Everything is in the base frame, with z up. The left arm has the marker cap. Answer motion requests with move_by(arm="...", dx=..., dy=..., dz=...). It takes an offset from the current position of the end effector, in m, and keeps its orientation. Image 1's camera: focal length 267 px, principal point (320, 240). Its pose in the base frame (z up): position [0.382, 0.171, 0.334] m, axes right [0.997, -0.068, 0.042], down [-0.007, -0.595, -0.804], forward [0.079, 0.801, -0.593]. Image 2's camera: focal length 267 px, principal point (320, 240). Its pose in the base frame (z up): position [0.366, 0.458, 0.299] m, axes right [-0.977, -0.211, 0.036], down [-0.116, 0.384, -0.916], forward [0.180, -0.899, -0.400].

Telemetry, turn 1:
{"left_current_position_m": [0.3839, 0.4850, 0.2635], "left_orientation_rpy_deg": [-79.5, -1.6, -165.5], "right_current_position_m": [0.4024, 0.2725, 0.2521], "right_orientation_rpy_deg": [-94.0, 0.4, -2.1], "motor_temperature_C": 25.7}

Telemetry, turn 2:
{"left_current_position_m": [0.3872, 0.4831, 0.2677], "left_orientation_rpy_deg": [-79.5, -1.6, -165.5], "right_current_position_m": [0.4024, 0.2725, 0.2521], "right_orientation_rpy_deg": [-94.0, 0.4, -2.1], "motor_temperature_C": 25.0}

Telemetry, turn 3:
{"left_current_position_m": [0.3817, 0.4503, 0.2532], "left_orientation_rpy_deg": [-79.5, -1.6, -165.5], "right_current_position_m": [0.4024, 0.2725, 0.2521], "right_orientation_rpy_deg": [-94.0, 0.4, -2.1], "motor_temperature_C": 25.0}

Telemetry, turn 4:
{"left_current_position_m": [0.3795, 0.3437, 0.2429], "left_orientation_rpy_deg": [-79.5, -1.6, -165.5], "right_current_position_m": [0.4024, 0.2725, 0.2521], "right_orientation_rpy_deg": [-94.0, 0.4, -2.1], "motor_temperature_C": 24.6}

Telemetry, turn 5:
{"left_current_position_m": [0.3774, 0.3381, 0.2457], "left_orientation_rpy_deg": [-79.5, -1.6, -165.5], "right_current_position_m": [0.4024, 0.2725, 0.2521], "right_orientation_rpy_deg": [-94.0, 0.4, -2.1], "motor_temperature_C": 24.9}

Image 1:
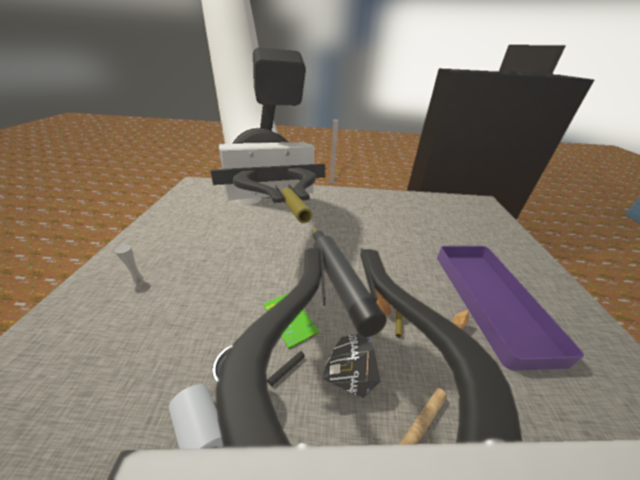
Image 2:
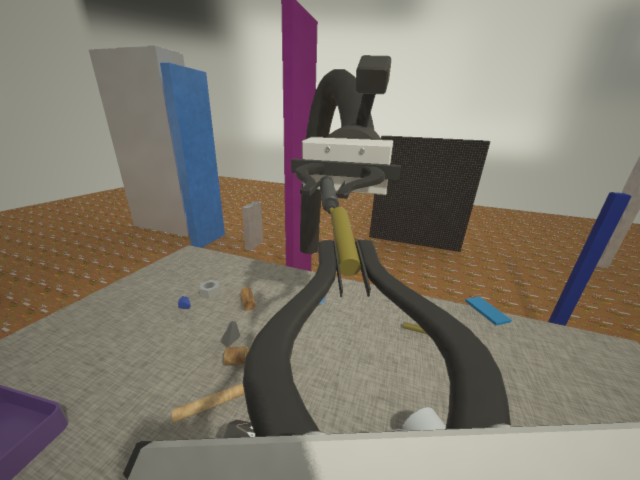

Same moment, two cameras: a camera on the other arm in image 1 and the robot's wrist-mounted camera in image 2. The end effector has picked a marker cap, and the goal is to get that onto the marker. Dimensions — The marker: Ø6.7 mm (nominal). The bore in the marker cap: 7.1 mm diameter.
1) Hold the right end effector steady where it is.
move_by(arm="right", dx=0.0000, dy=0.0000, dz=0.0000)
